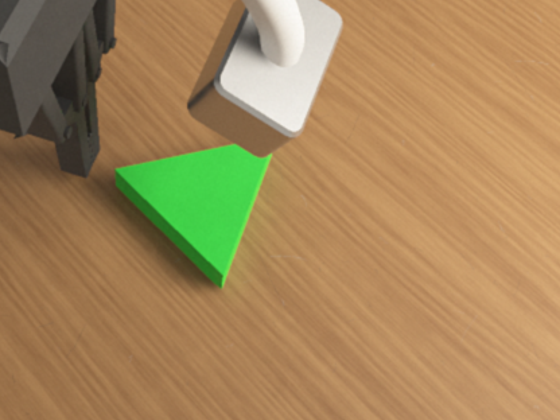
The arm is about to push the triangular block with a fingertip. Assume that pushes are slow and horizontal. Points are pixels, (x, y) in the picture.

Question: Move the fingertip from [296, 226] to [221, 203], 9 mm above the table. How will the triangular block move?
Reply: It slides along with almost no turn.
